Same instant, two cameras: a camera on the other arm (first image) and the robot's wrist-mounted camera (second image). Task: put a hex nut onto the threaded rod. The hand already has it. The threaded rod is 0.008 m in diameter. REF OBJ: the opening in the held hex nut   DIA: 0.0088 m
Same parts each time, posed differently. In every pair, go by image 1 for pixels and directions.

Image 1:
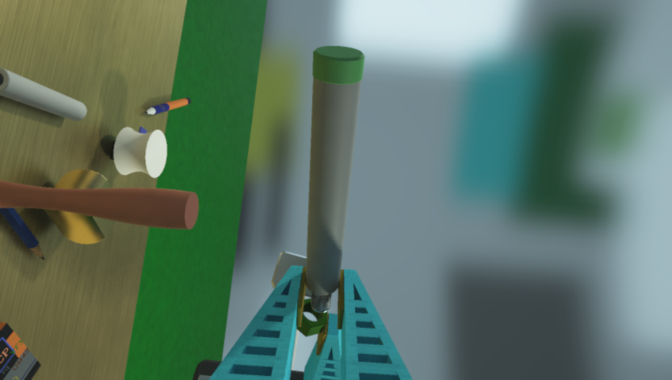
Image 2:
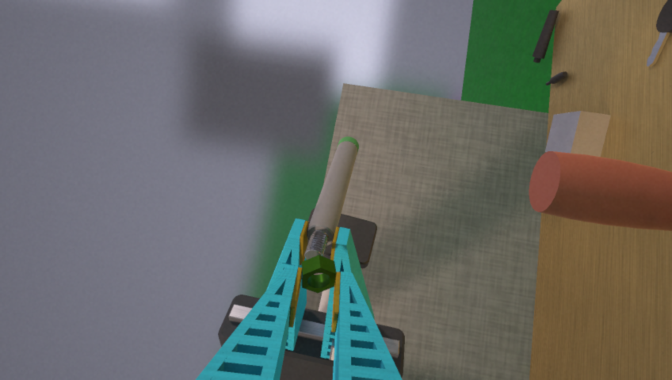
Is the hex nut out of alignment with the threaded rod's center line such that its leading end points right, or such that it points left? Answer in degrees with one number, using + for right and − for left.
17.4
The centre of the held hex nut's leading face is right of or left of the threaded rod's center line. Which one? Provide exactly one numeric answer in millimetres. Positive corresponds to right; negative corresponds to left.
-3
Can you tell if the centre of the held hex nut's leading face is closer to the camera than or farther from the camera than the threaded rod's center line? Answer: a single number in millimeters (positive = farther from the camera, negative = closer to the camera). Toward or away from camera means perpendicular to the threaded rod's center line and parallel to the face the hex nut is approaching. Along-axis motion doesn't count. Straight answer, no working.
2
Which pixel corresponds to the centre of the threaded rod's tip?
(320, 304)
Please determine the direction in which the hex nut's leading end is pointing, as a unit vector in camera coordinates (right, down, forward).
[0.36, -0.77, -0.52]

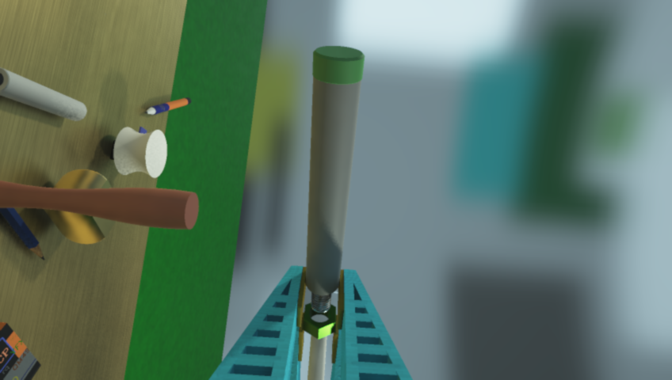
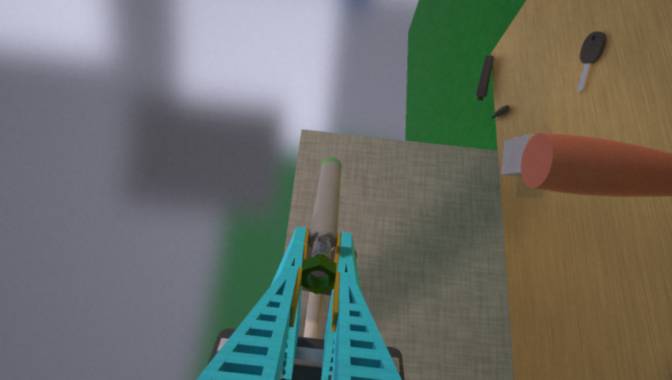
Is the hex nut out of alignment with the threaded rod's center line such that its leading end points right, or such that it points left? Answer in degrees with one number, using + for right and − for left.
0.0
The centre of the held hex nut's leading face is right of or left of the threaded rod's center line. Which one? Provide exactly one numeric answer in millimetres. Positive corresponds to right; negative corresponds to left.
0
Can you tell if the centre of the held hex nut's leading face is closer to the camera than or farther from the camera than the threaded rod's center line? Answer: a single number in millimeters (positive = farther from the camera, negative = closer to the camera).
0
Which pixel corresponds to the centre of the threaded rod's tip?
(320, 304)
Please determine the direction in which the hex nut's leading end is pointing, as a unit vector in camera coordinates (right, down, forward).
[0.07, -0.83, -0.55]

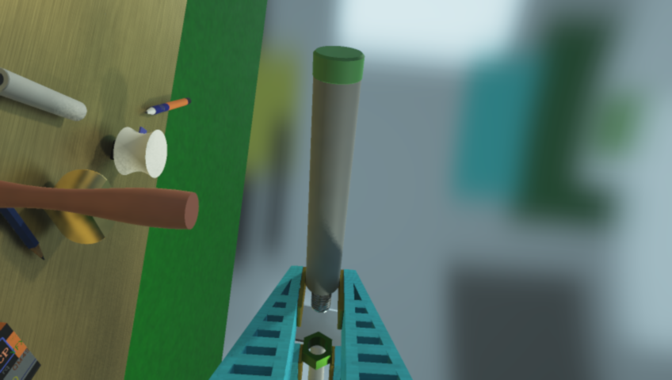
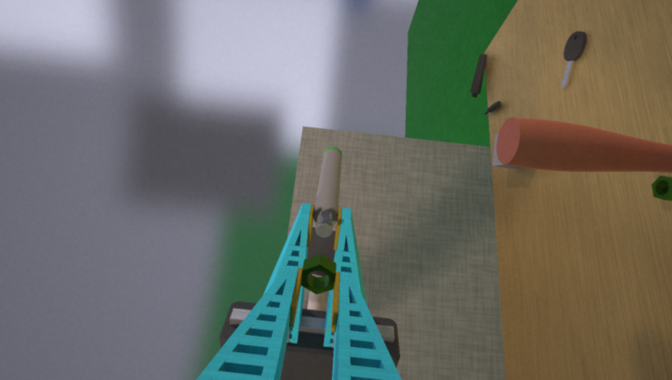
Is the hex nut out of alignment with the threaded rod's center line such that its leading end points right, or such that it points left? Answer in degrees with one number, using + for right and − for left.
0.0
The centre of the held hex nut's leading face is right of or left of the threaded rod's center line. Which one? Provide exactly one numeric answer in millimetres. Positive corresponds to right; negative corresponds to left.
0
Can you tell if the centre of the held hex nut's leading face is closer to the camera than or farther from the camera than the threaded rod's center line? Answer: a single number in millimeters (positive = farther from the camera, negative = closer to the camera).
1
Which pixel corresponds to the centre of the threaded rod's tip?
(320, 304)
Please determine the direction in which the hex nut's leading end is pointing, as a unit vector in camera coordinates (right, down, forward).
[0.07, -0.83, -0.55]

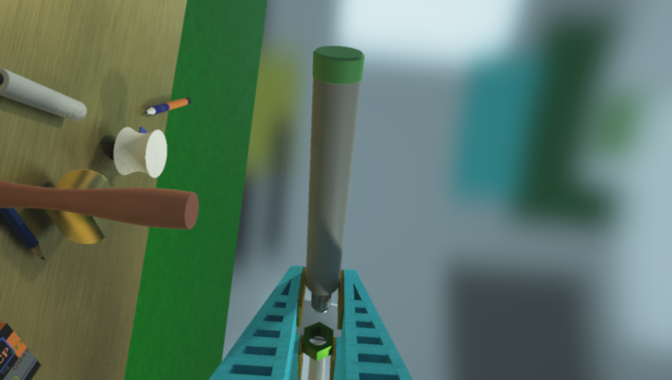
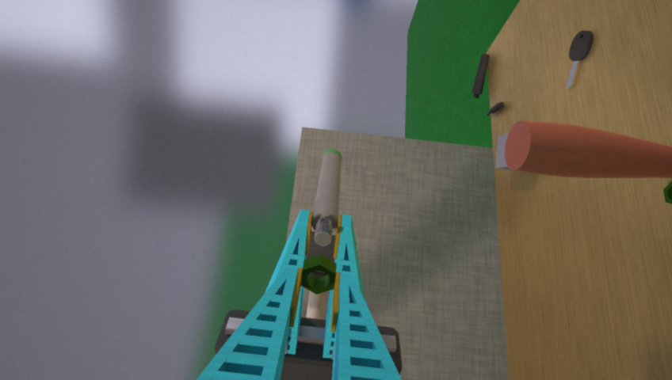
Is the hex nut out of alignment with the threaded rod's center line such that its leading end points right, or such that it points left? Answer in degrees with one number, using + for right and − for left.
0.1
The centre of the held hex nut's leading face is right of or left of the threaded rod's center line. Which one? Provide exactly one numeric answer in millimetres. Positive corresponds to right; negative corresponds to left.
0
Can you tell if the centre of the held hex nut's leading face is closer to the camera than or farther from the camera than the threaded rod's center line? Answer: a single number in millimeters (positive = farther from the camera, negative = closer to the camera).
0
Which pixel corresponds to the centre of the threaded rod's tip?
(320, 304)
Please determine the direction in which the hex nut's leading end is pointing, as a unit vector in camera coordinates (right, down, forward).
[0.07, -0.83, -0.55]
